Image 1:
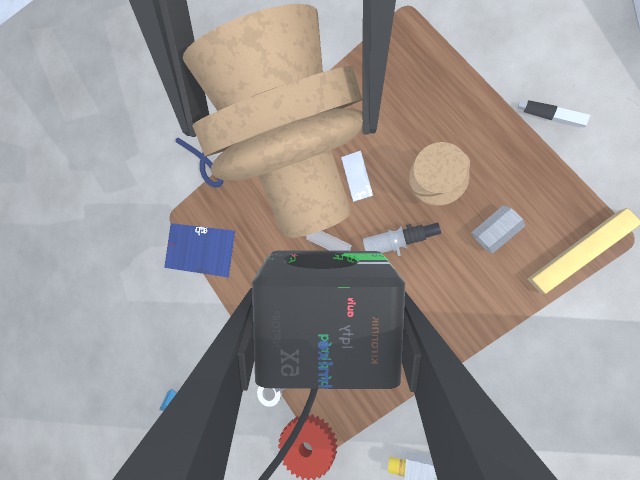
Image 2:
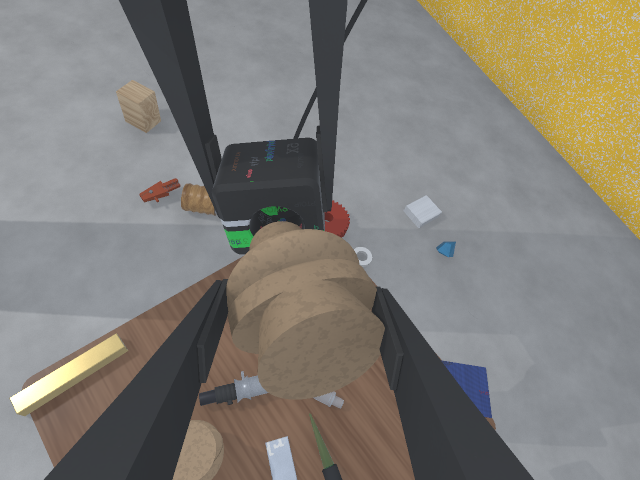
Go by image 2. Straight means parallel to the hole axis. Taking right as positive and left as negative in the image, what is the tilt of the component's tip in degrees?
-17°
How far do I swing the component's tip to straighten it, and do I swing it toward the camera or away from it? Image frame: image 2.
9°, toward the camera
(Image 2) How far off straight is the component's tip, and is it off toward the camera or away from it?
9°, away from the camera
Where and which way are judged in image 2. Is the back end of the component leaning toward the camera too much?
Yes
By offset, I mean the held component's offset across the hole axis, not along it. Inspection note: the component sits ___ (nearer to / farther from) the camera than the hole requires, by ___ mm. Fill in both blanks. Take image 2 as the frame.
Nearer to, 3.3 mm
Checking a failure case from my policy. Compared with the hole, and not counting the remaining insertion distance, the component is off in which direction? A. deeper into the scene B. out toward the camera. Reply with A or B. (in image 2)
B
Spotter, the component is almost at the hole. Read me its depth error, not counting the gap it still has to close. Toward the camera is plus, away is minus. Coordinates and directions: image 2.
+3.3 mm
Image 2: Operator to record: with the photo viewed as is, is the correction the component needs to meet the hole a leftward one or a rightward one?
Leftward
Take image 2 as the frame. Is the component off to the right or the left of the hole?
It's off to the right.
